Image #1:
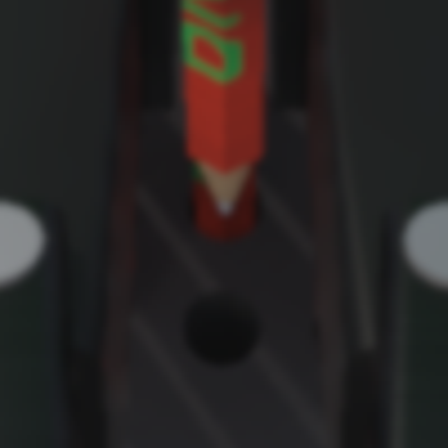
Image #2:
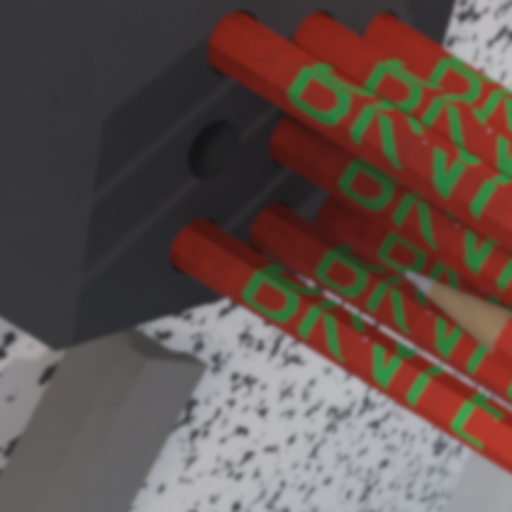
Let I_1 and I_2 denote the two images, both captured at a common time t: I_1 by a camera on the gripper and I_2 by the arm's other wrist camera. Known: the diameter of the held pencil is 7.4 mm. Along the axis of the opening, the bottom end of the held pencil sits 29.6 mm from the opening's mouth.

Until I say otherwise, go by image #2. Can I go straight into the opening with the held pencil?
Yes. It's lined up and straight, so guide it straight in.
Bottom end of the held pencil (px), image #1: (225, 210)
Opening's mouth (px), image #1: (221, 328)
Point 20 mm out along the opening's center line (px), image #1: (221, 251)
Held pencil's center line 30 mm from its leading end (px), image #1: (225, 58)
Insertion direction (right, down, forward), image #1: [0.00, 0.61, 0.79]
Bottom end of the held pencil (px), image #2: (407, 273)
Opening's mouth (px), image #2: (214, 150)
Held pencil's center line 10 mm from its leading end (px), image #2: (473, 314)
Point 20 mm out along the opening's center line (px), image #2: (345, 231)
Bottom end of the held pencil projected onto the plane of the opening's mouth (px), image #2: (213, 153)
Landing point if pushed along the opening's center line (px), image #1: (225, 327)

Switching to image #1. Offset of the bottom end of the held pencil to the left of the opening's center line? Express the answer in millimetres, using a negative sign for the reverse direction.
-0.4
